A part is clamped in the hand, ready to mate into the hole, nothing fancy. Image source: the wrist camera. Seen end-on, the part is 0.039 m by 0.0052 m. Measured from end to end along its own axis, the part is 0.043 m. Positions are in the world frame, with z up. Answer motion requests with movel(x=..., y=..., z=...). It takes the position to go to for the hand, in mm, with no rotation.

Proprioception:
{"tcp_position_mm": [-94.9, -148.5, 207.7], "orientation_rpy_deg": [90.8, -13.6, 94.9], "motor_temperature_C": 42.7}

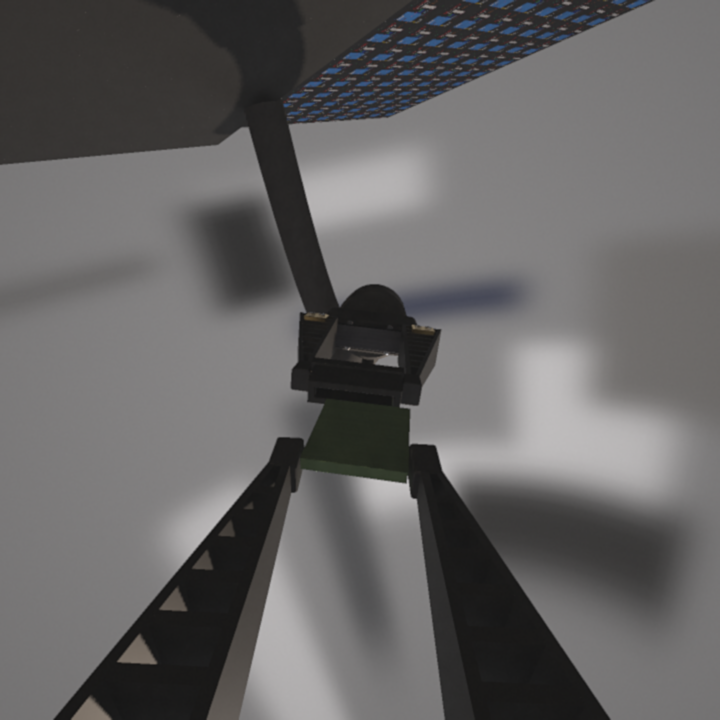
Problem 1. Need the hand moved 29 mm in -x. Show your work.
Now at [-94.9, -148.5, 207.7]
Move by [-29.0, 0.0, 0.0]
x: -94.9 - 29.0 = -123.9
y: -148.5 + 0.0 = -148.5
z: 207.7 + 0.0 = 207.7
Final answer: movel(x=-123.9, y=-148.5, z=207.7)
